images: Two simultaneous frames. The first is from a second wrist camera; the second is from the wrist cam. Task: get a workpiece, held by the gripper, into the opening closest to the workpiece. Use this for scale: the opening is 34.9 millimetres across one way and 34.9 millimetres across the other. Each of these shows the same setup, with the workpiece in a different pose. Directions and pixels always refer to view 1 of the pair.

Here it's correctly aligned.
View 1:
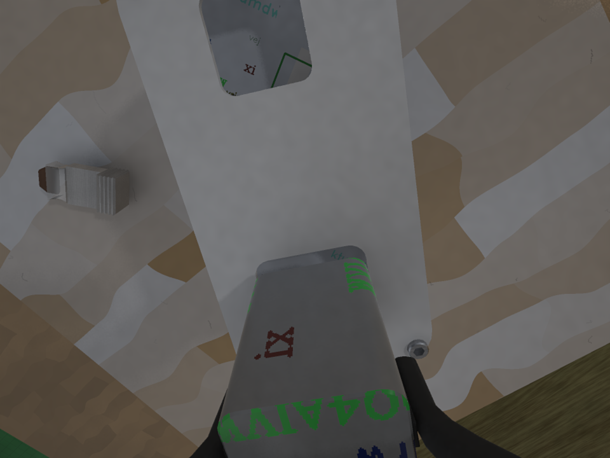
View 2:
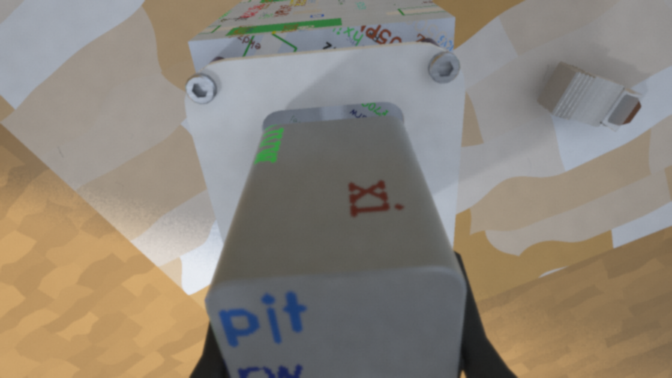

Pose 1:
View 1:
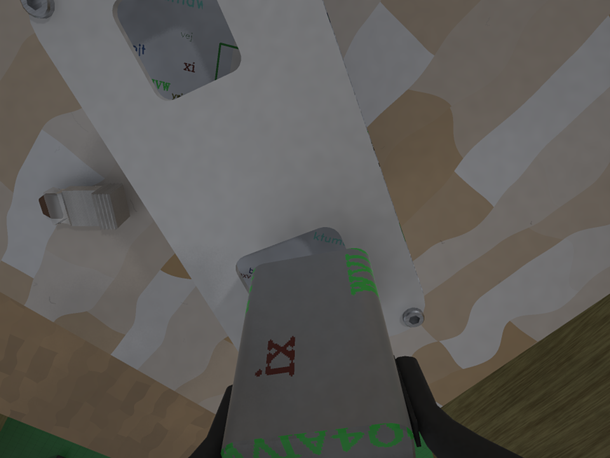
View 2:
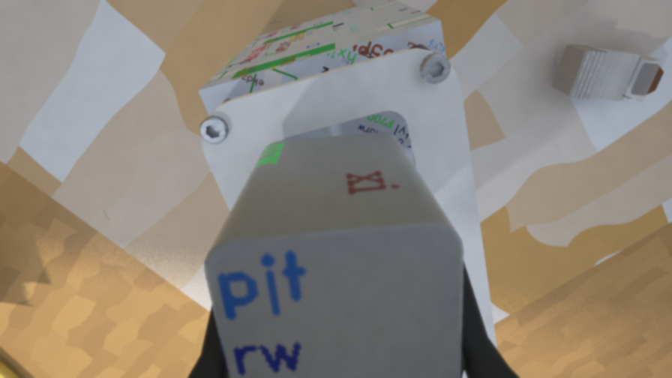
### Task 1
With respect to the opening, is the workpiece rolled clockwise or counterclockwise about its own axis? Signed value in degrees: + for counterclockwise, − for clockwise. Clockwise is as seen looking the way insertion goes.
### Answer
-11
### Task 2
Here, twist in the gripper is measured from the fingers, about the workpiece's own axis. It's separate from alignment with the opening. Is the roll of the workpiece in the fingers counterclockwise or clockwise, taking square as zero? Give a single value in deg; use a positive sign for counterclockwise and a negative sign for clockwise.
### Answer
0
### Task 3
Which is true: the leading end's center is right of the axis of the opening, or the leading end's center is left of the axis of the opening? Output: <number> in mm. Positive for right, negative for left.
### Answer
+4.6
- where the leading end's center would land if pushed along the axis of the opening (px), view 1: [317, 283]
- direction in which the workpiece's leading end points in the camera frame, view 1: [0.00, -0.53, 0.85]

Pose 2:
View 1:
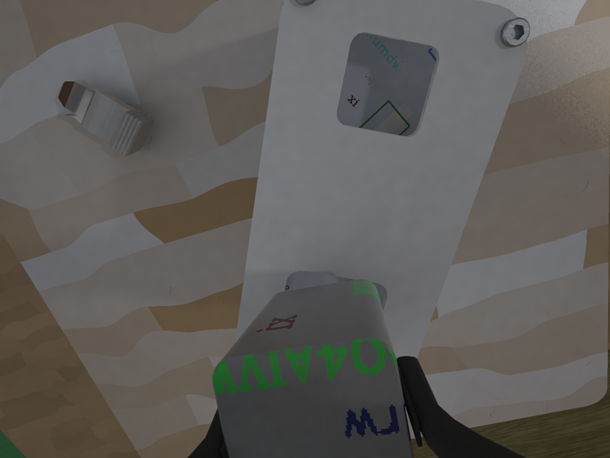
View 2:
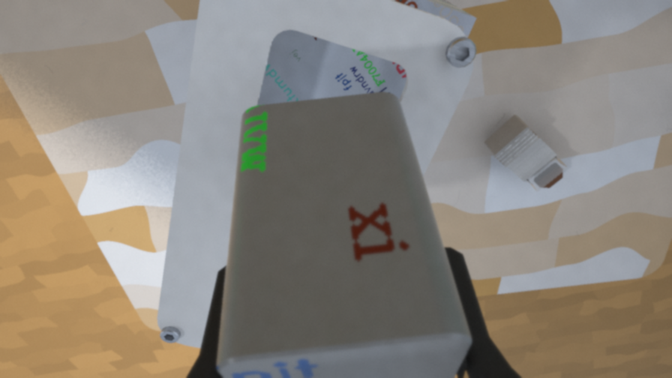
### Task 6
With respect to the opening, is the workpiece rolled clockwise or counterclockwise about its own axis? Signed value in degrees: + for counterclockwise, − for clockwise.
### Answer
+22
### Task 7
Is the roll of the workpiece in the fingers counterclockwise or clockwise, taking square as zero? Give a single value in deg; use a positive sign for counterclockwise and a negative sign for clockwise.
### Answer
0
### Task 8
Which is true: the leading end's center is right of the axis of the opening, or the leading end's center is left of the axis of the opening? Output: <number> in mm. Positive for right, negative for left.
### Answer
-0.4
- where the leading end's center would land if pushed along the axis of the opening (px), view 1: [327, 309]
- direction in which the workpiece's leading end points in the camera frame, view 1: [0.13, -0.08, 0.99]

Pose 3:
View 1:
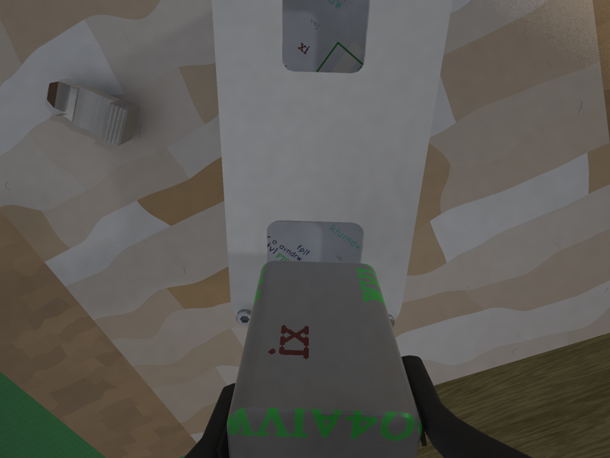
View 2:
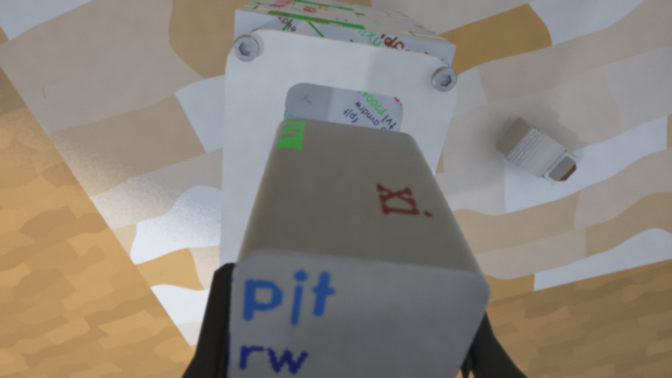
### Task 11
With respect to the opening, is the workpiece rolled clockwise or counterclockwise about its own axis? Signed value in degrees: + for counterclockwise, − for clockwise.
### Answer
0
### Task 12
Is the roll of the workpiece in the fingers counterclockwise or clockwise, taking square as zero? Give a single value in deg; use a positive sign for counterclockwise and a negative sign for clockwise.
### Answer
-14
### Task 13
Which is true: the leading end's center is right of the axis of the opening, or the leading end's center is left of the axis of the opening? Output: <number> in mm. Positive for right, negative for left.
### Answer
+0.5
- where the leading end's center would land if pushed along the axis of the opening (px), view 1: [315, 263]
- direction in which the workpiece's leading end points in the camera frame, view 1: [0.02, -0.42, 0.91]

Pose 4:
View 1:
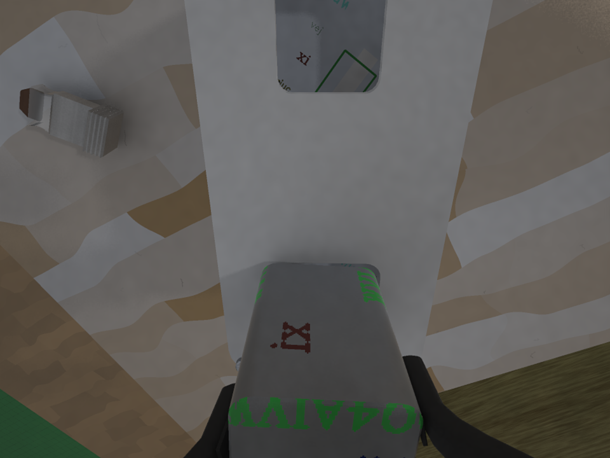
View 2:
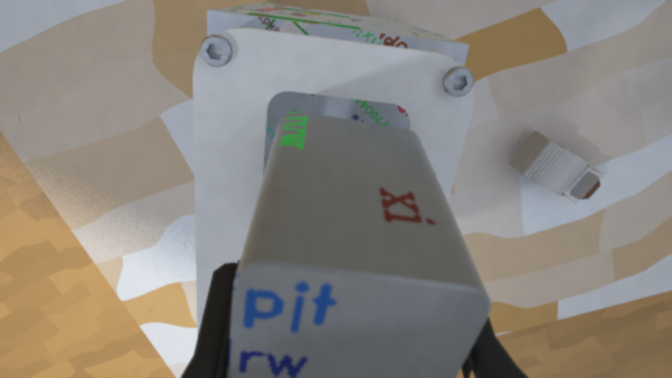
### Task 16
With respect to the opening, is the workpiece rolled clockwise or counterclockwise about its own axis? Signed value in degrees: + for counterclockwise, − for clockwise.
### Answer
-3
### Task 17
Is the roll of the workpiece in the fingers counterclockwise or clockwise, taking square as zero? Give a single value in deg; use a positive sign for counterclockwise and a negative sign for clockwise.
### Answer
-15
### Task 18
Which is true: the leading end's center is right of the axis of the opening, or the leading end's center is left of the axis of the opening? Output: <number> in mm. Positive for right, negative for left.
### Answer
-2.0
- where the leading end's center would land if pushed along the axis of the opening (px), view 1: [315, 303]
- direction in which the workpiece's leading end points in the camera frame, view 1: [0.02, -0.37, 0.93]
